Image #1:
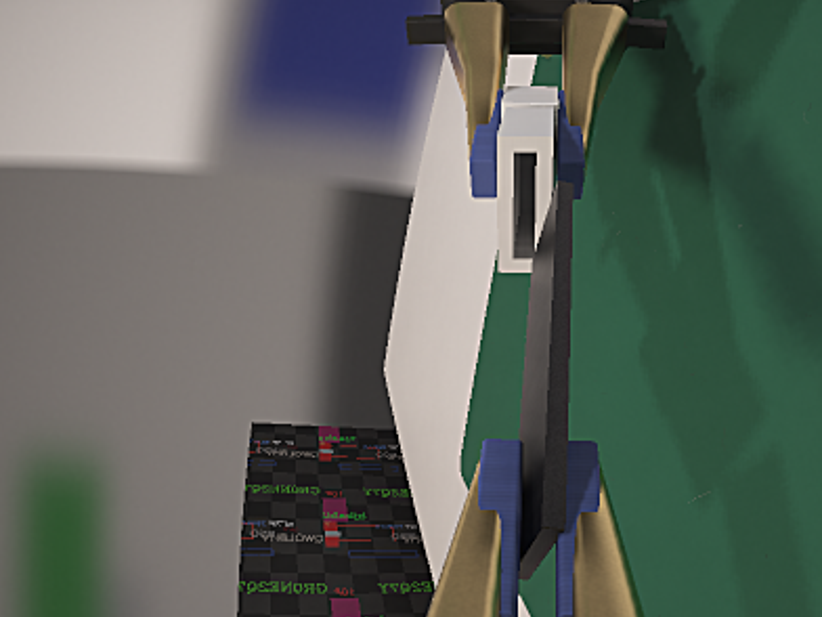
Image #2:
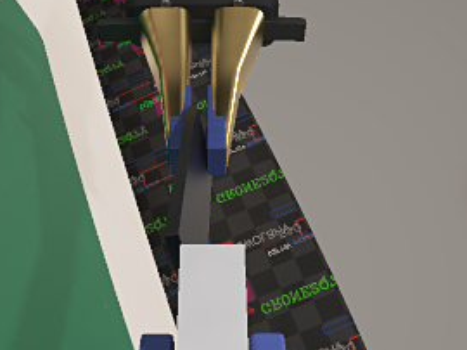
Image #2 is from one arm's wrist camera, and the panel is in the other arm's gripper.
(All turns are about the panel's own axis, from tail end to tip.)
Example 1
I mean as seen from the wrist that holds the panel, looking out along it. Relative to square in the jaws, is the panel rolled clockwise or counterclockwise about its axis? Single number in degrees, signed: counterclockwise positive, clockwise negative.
-12

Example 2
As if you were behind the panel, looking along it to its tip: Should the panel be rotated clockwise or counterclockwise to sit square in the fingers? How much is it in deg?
12° counterclockwise
